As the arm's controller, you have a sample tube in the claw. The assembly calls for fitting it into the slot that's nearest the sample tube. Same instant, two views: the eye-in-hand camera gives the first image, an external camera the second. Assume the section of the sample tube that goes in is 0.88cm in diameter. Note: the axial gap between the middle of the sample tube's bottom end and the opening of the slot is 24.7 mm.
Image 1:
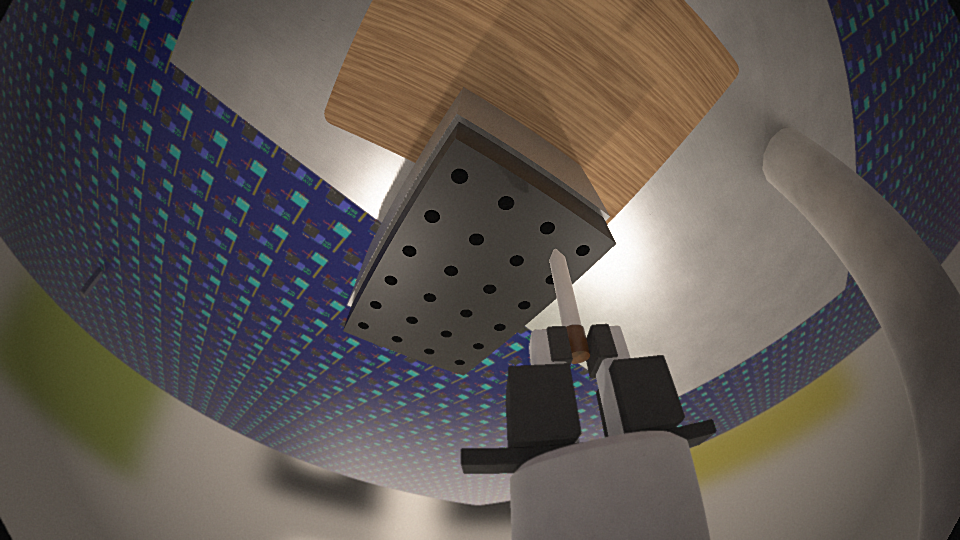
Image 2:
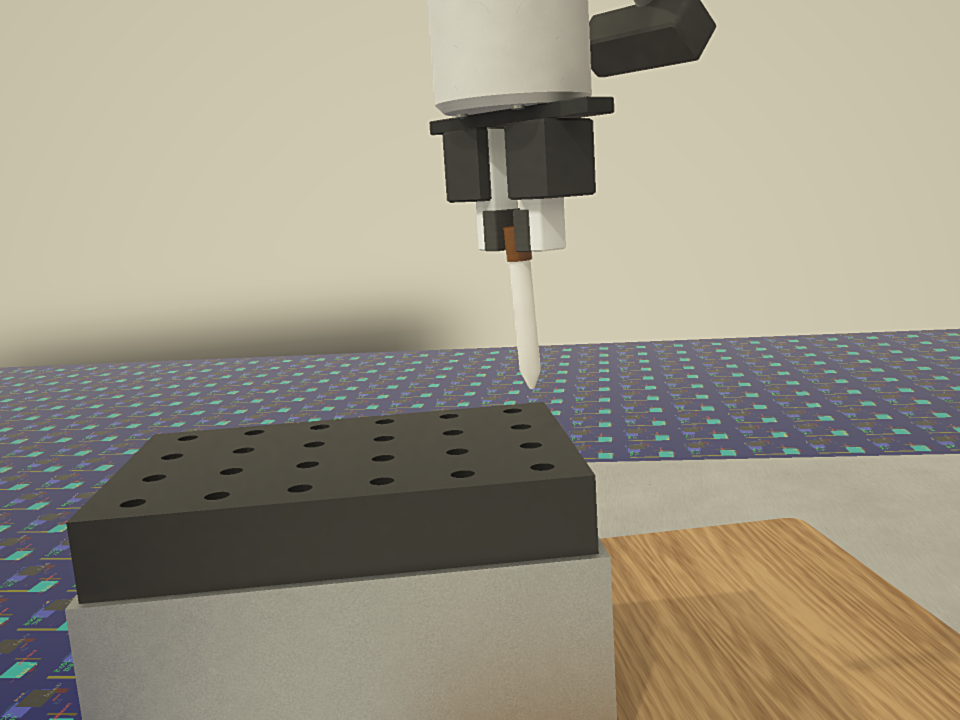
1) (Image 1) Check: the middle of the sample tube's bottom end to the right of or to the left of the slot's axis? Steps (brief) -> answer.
Leading end at [555, 250], slot at [547, 228]
Gap along the axis ≈ 24.7 mm
Pushed straight in, it lands at [548, 225]
Its miss has a component of 1.5 px right
Scale that way ≈ 1.62 px/mm
Offset = 1.5 / 1.62 = 0.9 mm
So: right
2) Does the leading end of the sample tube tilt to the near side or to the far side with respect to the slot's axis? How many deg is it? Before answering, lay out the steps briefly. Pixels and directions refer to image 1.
If it were straight, the sample tube would be seen about 40° from end-on
It's seen about 43° from end-on
Its tail end leans 43 - 40 = 3° to the far side, so its leading end points to the near side
So: near side, 3 deg
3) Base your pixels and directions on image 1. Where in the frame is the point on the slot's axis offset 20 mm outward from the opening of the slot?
[552, 248]
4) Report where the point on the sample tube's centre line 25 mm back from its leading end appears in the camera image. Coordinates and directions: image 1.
[562, 283]
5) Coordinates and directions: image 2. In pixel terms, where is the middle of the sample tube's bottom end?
[532, 388]
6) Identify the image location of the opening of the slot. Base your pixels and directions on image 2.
[530, 445]
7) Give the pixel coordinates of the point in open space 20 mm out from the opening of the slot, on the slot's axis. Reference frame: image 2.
[528, 399]
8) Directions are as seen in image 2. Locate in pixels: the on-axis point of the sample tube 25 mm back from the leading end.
[526, 330]
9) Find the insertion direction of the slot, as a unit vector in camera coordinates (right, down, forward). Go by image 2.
[0.06, 0.98, 0.19]
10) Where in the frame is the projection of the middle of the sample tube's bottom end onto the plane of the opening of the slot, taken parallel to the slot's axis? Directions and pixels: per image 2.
[535, 444]
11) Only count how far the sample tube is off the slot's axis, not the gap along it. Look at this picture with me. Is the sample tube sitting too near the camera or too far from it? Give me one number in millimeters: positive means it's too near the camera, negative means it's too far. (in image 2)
-1.4 mm
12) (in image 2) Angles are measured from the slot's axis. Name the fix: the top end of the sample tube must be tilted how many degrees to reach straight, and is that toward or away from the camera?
2 degrees away from the camera
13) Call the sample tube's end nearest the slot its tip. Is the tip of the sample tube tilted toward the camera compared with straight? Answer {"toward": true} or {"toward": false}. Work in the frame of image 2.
{"toward": false}
